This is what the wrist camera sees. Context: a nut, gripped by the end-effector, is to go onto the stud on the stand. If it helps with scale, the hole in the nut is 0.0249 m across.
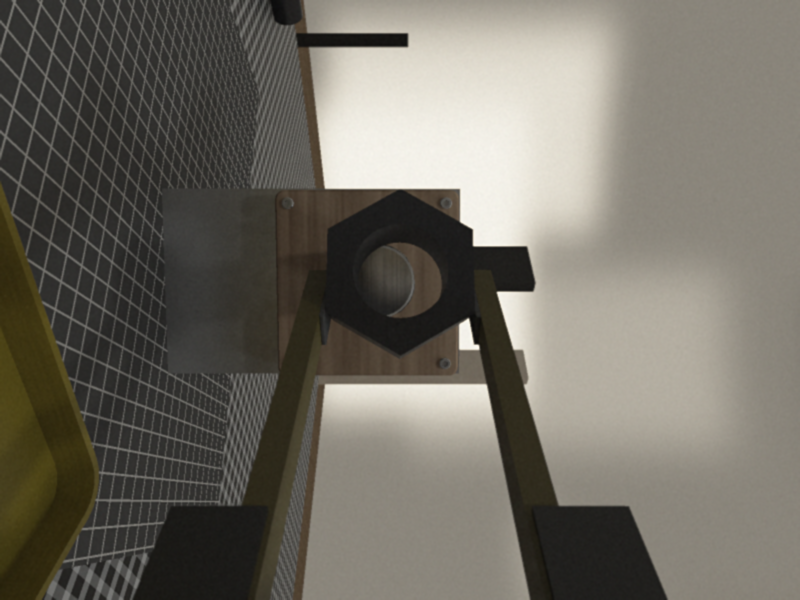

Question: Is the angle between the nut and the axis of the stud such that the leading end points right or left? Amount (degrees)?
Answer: left, 1 degree

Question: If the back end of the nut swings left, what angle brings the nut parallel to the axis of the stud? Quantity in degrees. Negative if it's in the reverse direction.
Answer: 1

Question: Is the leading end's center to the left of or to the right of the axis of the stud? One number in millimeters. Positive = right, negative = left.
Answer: 6.9

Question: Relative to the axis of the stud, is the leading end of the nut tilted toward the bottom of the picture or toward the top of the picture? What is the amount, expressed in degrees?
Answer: down, 13 degrees

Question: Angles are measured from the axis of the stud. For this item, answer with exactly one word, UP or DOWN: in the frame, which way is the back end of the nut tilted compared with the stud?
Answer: UP

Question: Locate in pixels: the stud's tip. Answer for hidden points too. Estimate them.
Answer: (377, 282)

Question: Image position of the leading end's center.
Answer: (399, 283)

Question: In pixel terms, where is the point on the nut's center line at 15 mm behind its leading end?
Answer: (400, 274)

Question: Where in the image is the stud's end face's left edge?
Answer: (342, 282)

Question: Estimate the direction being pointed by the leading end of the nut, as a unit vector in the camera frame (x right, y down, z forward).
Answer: [-0.01, 0.14, 0.99]

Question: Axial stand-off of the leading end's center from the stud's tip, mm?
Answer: Hard to tell from nearly end-on: probably 0 to 19 mm. A look from the side would help.

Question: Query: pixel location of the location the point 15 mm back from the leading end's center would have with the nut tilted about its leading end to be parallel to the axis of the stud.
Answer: (399, 286)

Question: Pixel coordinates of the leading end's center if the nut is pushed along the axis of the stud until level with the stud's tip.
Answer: (399, 282)
